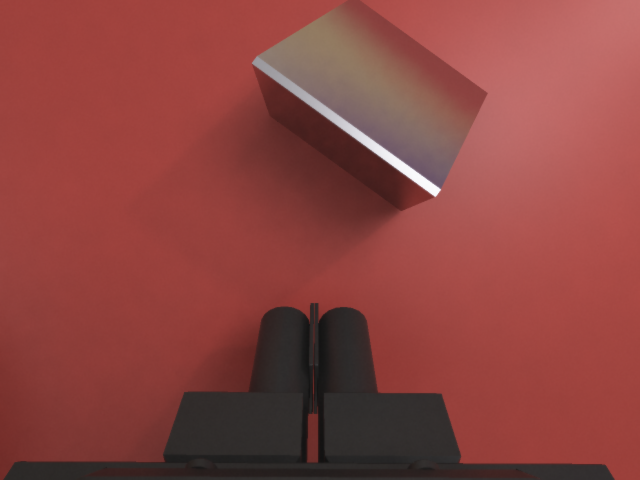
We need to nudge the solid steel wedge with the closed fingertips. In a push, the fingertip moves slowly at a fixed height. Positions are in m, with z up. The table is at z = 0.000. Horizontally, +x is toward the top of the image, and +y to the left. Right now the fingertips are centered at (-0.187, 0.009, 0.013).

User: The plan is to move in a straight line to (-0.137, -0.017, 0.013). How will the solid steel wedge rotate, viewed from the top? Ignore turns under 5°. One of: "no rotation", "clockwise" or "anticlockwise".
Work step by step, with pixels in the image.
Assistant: The push goes from (314, 326) to (409, 148).
In the image, it goes mostly up.
The center of mass is at (370, 108).
The push's line passes right of the center of mass.
Pushing up, right of the center of mass, turns it counterclockwise.
Answer: anticlockwise
